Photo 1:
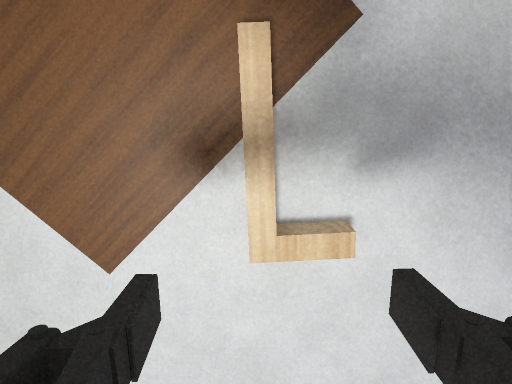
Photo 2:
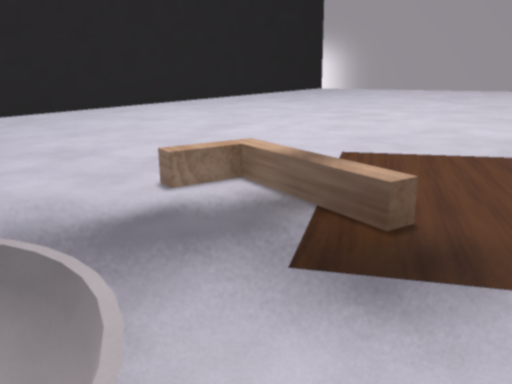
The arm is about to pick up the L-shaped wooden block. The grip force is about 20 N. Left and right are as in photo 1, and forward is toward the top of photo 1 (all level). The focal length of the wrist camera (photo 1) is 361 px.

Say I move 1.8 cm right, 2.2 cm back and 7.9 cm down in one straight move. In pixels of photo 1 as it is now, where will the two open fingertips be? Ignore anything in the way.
[223, 259] and [365, 256]

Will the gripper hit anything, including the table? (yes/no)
no
